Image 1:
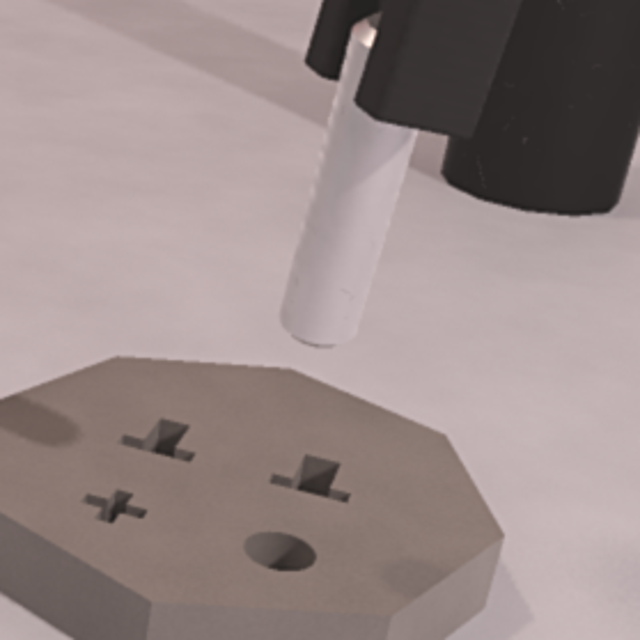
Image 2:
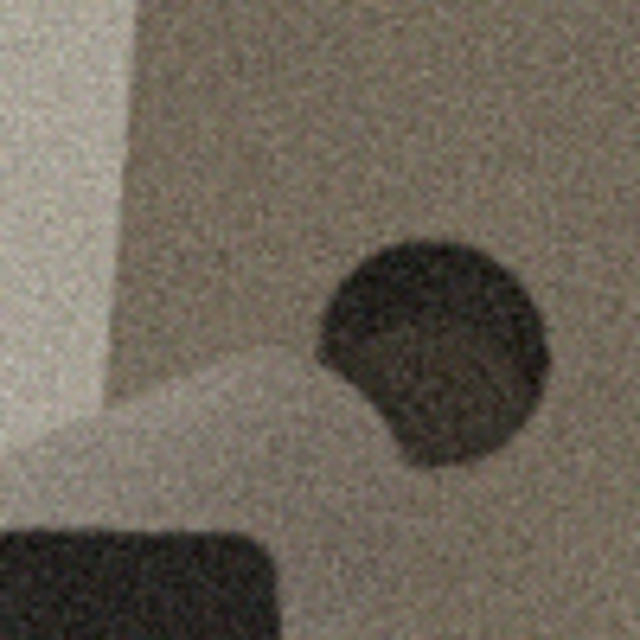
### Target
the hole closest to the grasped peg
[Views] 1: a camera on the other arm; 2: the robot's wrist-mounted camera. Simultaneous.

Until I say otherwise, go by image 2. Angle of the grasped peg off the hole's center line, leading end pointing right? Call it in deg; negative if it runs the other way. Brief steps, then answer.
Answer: Leading end at (288, 491)
10 mm back along its center line: (195, 538)
If it were straight, that would be at (243, 540)
The difference has a component of 48.7 px left
At about 23.73 px/mm, that's 48.7 / 23.73 = 2.1 mm
Its rear end leans asin(2.1 / 10) = 12° that way, so its leading end points right
So: 12
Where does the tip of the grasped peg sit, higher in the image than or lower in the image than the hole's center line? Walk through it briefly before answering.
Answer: Leading end at (288, 491), hole at (432, 354)
Gap along the axis ≈ 42.9 mm
Pushed straight in, it lands at (434, 333)
Its miss has a component of 21.0 px up in the image
Scale that way ≈ 17.7 px/mm
Offset = 21.0 / 17.7 = 1.2 mm
So: higher
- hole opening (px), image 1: (279, 551)
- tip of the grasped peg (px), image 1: (315, 330)
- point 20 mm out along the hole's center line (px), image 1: (298, 453)
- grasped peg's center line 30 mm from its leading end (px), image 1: (361, 167)
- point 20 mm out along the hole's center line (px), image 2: (372, 421)
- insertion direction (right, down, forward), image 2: [0.05, -0.16, 0.99]
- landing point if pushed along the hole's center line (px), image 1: (273, 550)
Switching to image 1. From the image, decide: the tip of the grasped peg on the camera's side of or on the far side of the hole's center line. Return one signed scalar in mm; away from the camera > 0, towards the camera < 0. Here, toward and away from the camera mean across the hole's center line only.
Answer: -0.3
